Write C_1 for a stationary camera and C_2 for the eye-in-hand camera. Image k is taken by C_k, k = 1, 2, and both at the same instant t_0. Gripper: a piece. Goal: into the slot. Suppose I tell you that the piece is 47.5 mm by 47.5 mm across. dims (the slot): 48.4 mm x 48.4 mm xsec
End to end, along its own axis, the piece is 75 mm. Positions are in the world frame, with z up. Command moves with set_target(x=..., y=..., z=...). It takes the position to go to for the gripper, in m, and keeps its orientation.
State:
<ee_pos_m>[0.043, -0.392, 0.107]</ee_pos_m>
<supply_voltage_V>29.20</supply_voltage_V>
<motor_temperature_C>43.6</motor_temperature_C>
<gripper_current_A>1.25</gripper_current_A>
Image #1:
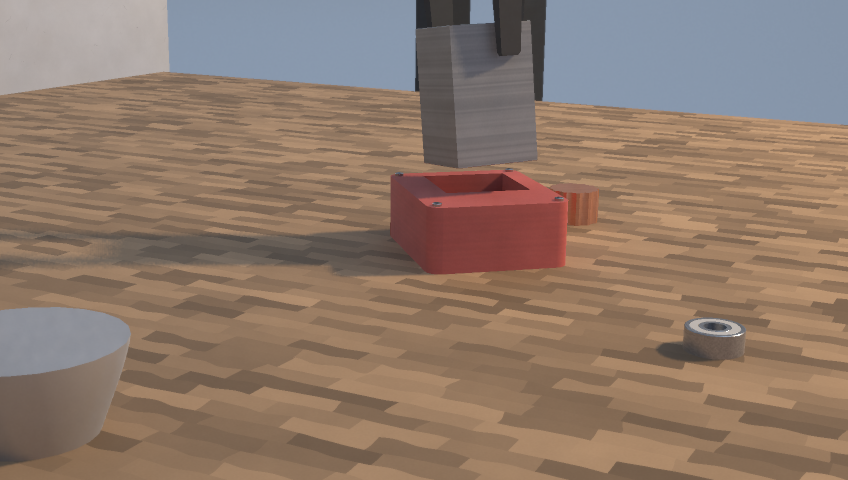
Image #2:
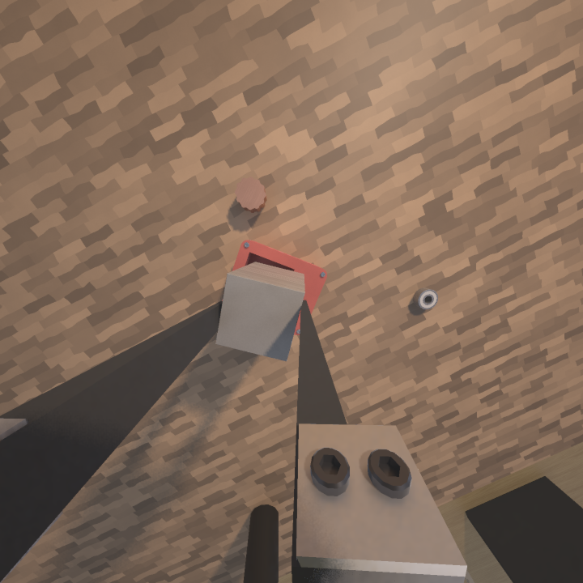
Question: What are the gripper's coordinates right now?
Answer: [0.043, -0.392, 0.107]

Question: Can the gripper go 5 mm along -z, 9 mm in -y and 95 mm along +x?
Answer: set_target(x=0.138, y=-0.401, z=0.102)

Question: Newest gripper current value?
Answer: 1.25 A
